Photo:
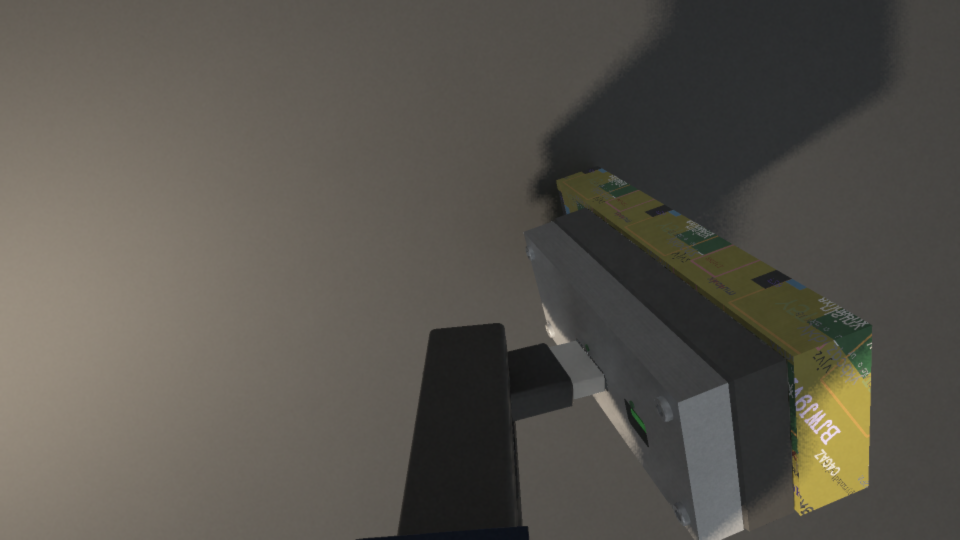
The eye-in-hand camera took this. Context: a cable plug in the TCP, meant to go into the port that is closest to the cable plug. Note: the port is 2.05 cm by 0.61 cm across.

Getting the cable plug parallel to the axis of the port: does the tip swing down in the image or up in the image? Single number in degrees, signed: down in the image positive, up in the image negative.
-6.5
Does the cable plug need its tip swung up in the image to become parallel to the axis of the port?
yes
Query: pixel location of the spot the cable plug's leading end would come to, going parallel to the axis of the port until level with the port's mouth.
[592, 363]
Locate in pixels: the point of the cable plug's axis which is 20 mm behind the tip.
[523, 381]
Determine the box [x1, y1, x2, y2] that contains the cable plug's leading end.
[576, 339, 605, 392]
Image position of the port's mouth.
[591, 364]
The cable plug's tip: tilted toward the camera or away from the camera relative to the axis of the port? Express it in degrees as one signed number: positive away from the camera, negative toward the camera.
+6.1
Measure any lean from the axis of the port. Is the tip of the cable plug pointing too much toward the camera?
No
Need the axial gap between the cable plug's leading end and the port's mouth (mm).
0.6 mm
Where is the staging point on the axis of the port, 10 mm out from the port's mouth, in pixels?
[559, 376]
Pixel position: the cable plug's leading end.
[590, 364]
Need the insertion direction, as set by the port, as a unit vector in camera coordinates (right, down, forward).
[0.94, -0.34, 0.10]
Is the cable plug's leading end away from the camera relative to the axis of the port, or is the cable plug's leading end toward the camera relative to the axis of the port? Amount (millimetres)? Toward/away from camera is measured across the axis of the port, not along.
toward, 0.8 mm
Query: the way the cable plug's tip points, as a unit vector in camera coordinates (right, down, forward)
[0.96, -0.21, 0.18]
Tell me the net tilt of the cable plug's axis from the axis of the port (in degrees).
8.9°
